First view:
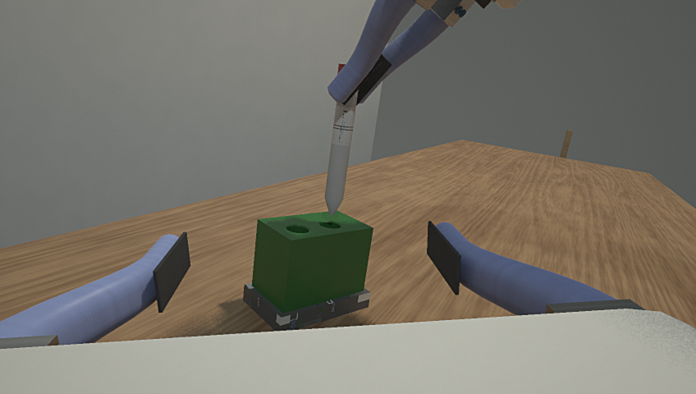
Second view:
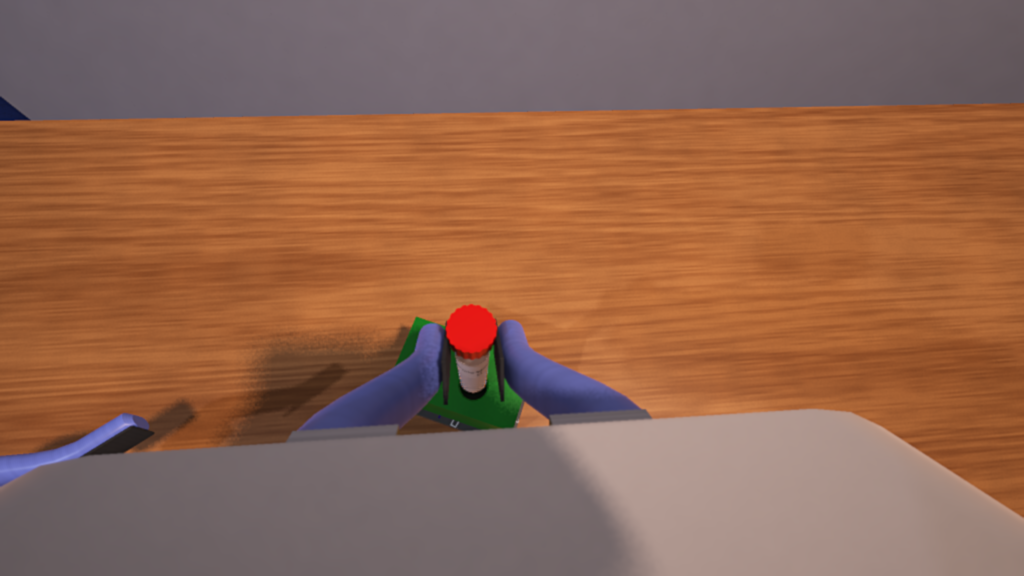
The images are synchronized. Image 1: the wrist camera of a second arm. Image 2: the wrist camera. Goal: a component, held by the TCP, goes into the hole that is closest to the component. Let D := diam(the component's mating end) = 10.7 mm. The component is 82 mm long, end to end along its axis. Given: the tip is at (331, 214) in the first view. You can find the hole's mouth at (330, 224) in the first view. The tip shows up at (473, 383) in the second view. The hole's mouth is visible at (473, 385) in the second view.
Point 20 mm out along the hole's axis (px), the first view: (334, 190)
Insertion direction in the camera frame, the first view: [-0.13, 0.96, 0.25]
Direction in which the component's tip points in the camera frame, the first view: [-0.13, 0.96, 0.25]
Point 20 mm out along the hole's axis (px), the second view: (473, 376)
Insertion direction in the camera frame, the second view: [-0.07, 0.36, 0.93]
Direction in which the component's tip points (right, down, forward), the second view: [-0.07, 0.36, 0.93]
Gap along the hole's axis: 6 mm
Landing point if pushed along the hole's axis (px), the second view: (473, 385)
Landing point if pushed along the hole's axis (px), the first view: (330, 224)
